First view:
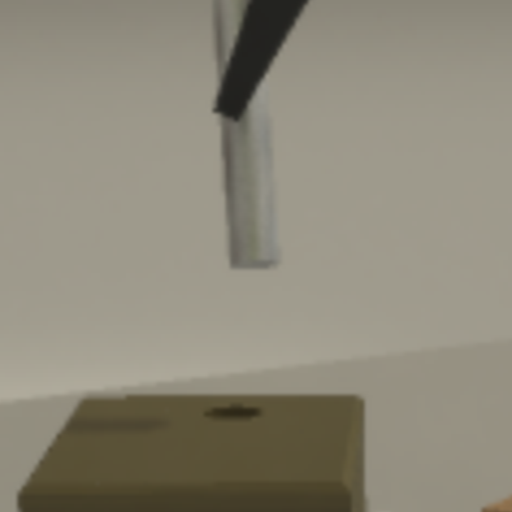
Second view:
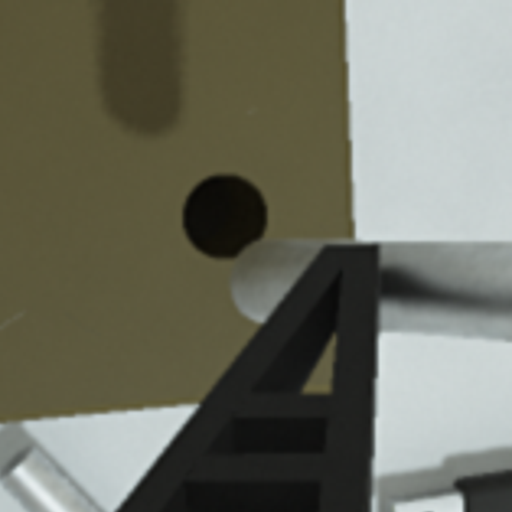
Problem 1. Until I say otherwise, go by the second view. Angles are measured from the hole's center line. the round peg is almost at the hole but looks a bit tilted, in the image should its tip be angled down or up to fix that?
its tip should be angled up.
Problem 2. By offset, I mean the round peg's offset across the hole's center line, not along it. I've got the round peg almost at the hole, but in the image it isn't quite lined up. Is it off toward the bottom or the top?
bottom
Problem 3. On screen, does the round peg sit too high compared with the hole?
No
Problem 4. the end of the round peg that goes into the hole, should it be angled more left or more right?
right
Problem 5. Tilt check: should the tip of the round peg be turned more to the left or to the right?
right
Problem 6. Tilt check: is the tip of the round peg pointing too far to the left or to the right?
left
